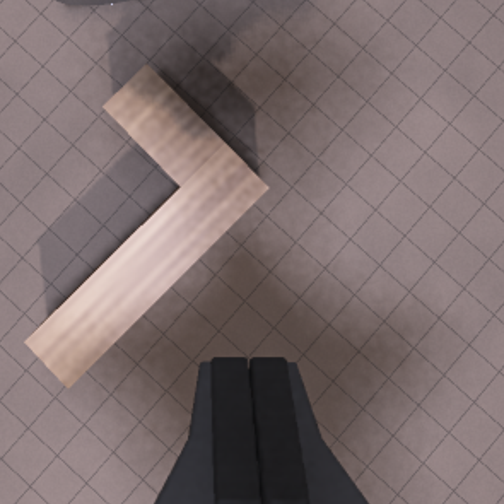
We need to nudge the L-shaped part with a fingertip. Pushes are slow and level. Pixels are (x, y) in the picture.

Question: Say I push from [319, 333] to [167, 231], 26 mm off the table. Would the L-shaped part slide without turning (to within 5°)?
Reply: Yes
